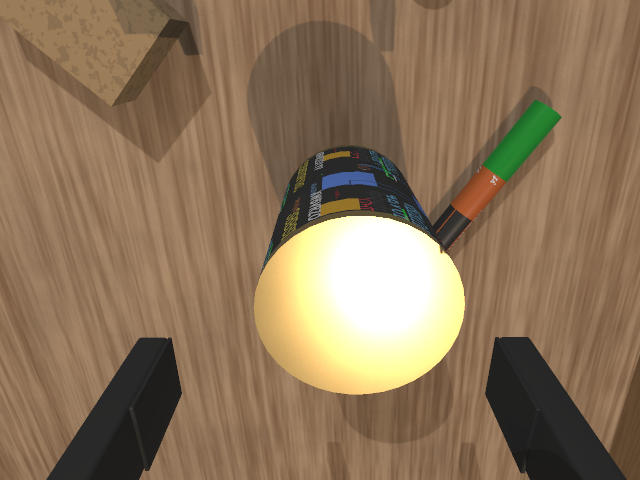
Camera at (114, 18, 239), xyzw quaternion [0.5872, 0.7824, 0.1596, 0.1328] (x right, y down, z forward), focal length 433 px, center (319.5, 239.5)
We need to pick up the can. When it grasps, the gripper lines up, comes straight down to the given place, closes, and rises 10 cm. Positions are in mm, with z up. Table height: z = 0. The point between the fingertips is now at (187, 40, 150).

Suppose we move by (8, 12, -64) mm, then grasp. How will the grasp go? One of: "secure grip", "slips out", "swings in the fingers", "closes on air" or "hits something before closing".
secure grip

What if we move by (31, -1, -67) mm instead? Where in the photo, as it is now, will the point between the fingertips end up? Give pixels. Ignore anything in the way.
(307, 316)

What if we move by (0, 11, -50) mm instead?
(359, 282)
